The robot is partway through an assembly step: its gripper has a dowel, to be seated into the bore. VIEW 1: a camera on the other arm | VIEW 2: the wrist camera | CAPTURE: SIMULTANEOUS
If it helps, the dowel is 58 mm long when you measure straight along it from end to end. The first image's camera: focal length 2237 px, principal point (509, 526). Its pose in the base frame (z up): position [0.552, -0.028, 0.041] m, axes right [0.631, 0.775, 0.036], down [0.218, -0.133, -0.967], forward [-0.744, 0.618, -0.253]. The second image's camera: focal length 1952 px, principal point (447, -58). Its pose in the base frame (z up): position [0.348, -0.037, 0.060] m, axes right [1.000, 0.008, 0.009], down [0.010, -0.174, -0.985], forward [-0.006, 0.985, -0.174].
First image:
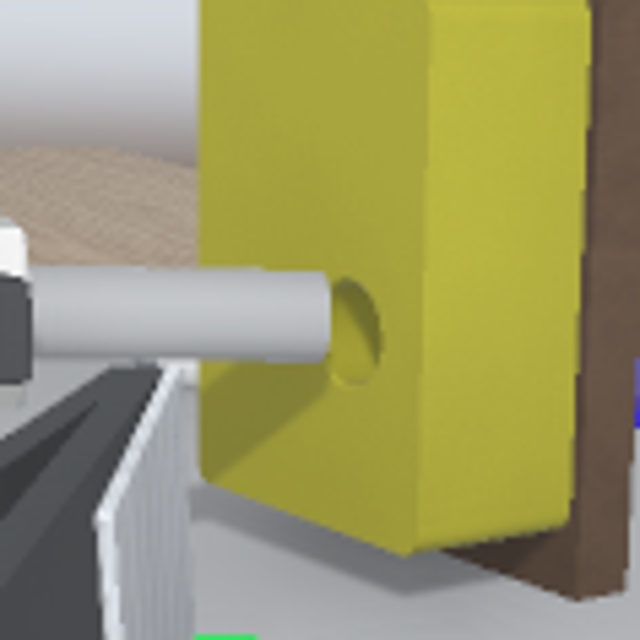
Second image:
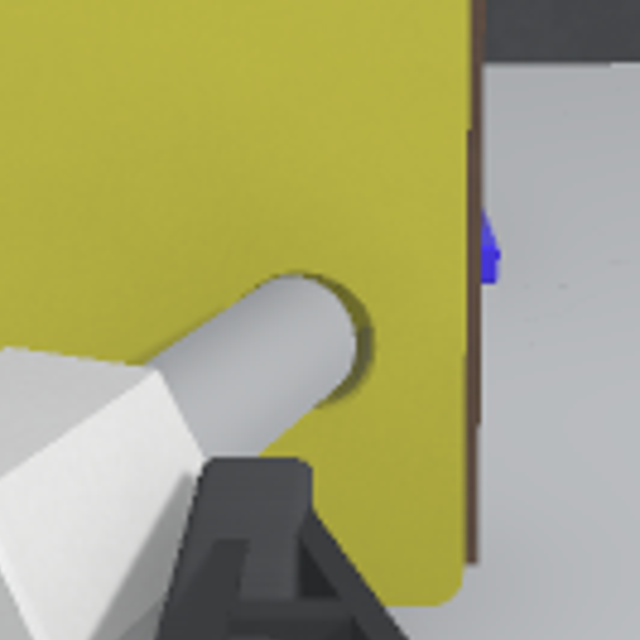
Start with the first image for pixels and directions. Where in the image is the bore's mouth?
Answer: (348, 334)

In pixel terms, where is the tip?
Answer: (319, 316)

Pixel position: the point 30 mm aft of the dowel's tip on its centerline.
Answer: (65, 312)

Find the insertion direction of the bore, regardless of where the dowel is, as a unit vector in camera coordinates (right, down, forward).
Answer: [0.77, -0.13, 0.62]

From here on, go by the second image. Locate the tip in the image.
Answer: (297, 337)

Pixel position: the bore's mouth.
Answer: (299, 345)

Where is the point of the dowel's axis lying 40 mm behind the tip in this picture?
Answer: (51, 524)

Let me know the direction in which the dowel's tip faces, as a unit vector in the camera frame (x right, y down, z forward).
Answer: [0.34, -0.12, 0.93]

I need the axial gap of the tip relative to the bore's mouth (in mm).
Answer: 4.3 mm

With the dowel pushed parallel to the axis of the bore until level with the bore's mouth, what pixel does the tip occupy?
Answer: (301, 319)

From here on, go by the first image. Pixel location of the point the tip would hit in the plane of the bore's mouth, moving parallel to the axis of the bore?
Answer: (349, 314)

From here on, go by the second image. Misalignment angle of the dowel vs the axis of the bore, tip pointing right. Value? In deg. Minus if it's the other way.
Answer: 20

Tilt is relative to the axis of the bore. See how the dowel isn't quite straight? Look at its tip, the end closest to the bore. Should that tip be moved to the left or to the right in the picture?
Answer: Left

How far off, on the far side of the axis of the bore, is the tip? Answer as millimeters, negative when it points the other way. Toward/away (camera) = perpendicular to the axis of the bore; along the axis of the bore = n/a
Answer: -2.4

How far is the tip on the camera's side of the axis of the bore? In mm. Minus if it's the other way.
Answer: 2.4
